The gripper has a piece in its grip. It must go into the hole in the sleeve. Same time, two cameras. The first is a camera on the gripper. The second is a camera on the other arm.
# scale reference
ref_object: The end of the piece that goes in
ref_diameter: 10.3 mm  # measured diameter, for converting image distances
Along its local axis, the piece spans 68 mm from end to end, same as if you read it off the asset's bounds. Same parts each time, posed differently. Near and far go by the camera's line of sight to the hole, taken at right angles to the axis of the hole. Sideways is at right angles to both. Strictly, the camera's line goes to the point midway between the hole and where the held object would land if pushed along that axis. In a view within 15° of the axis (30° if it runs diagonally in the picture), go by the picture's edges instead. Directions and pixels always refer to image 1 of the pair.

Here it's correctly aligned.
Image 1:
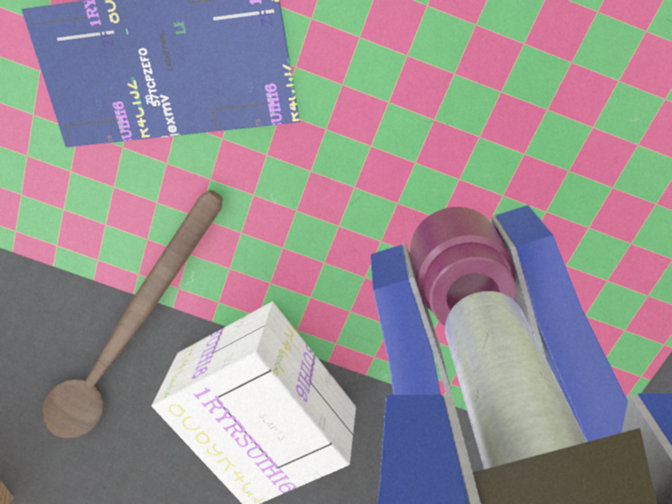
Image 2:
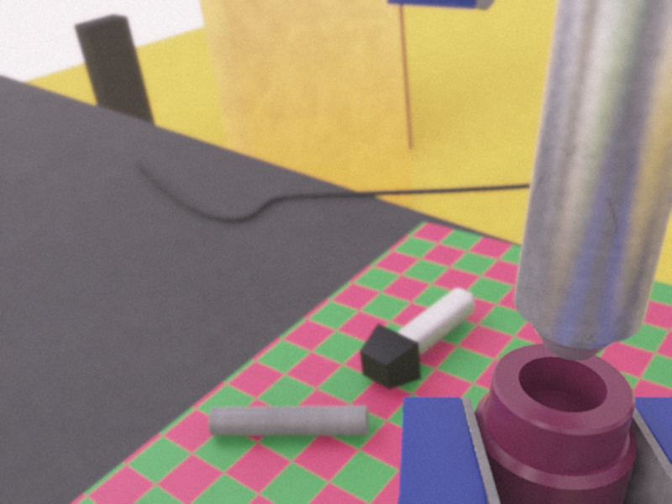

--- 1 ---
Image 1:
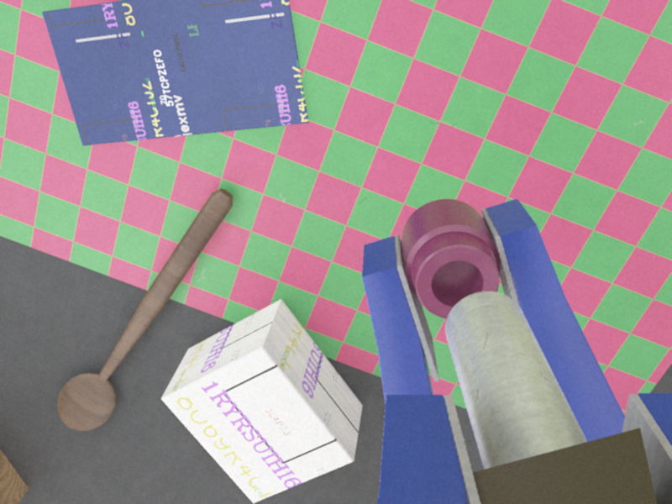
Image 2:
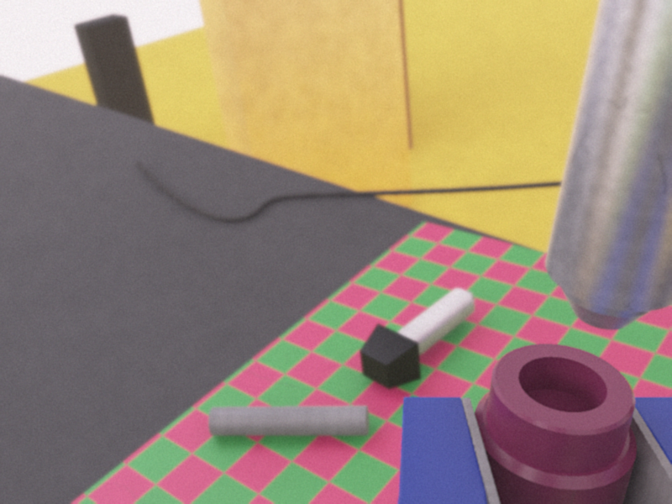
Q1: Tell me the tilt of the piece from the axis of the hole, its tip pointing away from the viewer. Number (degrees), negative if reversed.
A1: -1

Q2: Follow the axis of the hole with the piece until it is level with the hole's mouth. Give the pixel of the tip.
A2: (470,285)

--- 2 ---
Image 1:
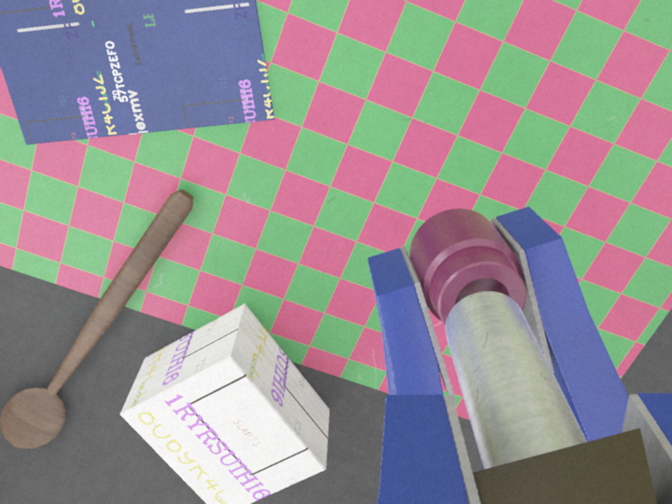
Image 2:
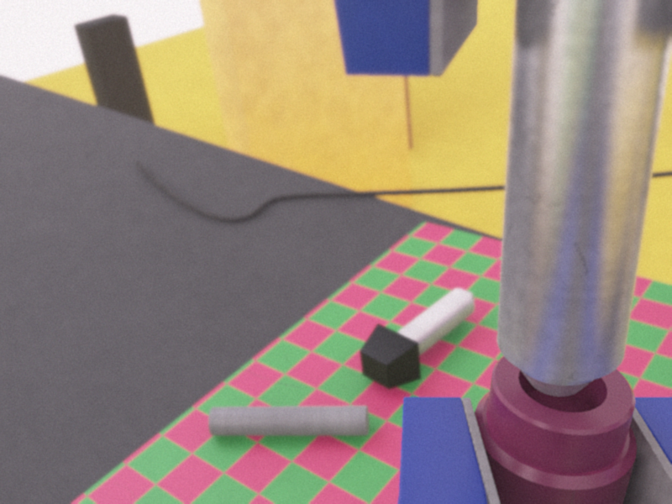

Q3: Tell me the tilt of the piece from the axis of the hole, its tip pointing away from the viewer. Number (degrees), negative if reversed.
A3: 2

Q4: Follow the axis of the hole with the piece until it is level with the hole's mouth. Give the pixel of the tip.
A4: (477,308)

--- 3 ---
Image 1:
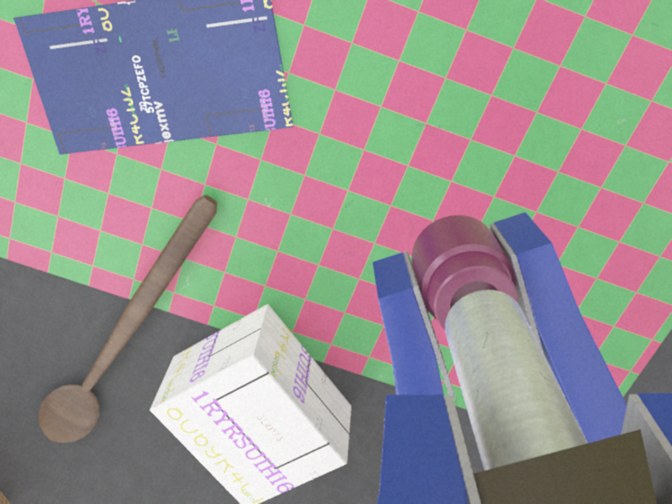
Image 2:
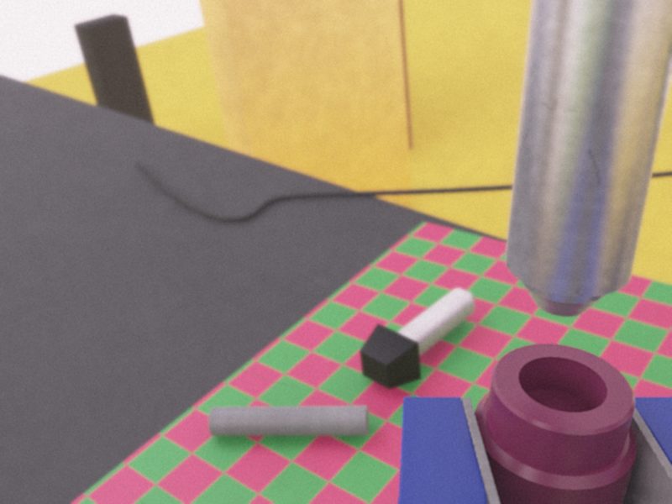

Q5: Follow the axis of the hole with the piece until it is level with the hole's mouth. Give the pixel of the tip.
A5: (468,287)
